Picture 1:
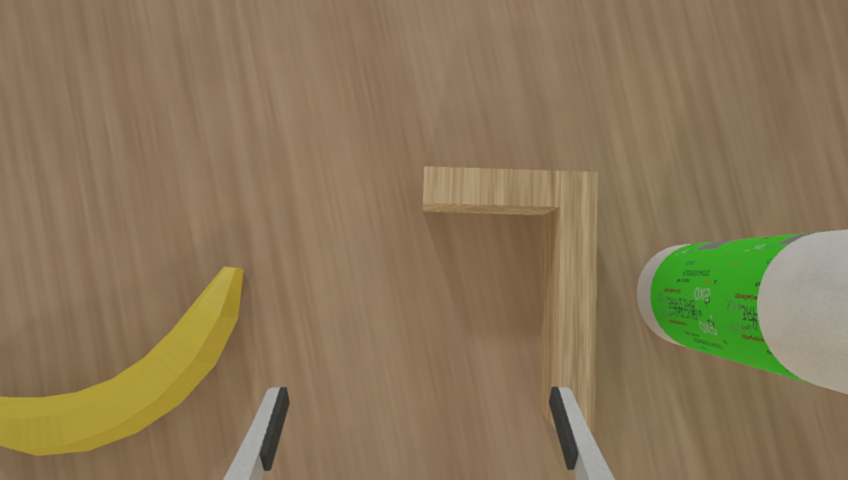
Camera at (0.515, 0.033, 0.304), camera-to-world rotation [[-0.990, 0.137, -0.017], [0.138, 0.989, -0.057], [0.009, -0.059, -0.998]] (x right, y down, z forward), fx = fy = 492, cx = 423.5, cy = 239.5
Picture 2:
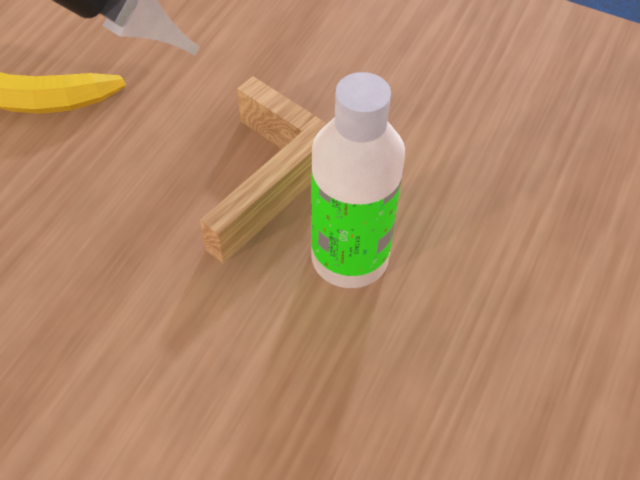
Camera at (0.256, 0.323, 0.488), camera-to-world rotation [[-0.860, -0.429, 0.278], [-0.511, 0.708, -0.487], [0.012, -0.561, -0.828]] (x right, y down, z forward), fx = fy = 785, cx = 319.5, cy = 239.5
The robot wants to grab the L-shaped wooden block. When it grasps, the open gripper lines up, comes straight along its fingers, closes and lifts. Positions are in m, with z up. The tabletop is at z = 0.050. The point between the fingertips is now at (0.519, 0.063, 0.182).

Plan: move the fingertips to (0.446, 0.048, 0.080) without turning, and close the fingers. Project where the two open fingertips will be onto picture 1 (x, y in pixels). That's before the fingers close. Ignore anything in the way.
(503, 282) and (643, 282)

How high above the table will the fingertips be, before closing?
0.030 m

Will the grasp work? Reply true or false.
true

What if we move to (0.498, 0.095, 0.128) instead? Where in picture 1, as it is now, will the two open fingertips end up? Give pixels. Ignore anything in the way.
(400, 438) and (582, 438)

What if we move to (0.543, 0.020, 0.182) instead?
(172, 235) and (429, 236)

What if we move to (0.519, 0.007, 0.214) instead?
(206, 135) and (549, 136)

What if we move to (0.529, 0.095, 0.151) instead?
(293, 479) and (505, 478)

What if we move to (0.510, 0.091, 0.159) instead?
(352, 468) and (575, 468)

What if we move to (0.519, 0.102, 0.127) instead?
(343, 467) and (526, 467)

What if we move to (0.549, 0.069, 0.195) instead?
(136, 457) and (432, 457)
